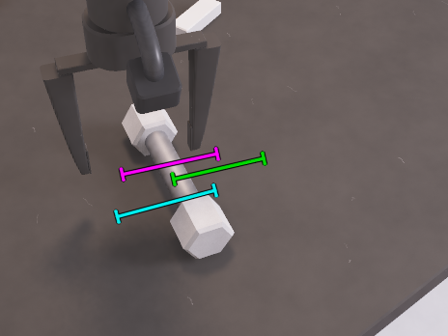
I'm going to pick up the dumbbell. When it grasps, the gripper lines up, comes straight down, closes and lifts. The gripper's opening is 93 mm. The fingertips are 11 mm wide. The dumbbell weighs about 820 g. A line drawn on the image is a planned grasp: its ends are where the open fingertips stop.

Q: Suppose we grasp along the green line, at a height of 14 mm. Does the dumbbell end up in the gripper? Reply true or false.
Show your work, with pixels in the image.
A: Open fingertips: [173, 179] and [263, 158]
Way in: a finger hits the dumbbell at [171, 161].
Answer: false
